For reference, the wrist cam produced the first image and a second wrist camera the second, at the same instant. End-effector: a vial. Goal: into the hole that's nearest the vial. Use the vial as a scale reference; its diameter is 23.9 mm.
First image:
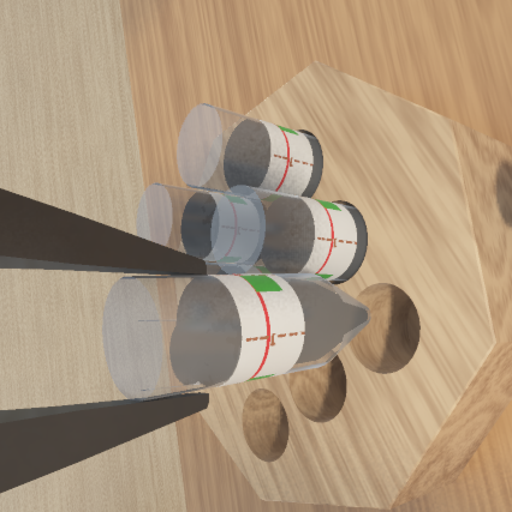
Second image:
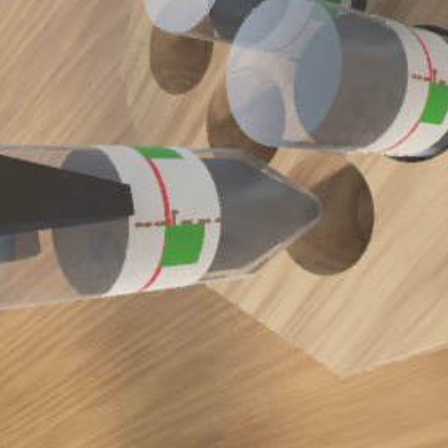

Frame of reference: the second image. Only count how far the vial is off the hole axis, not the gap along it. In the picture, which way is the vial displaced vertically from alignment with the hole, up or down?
Up

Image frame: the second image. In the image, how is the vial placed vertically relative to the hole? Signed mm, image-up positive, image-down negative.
+1.1 mm

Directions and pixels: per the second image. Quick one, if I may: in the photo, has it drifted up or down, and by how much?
Up, 1.1 mm

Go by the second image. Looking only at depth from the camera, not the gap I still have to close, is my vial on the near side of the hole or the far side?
It's on the near side.

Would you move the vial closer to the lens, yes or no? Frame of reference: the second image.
No

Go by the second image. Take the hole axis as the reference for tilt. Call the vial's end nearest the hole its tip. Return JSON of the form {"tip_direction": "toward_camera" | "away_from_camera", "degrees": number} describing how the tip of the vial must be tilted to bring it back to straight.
{"tip_direction": "away_from_camera", "degrees": 3}
